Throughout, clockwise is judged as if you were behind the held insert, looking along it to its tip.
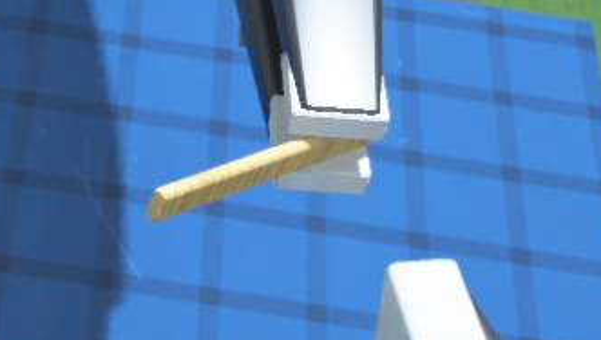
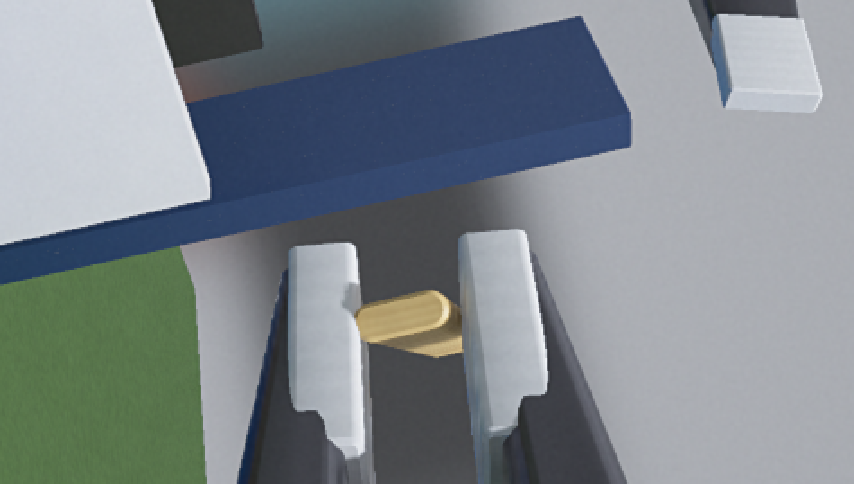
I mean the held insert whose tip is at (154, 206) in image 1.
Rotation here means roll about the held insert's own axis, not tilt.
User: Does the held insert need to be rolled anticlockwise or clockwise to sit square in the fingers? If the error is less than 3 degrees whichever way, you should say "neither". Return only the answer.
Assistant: Clockwise
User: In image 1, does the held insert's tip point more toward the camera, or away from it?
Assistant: Toward
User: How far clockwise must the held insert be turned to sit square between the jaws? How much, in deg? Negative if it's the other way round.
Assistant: 8.1
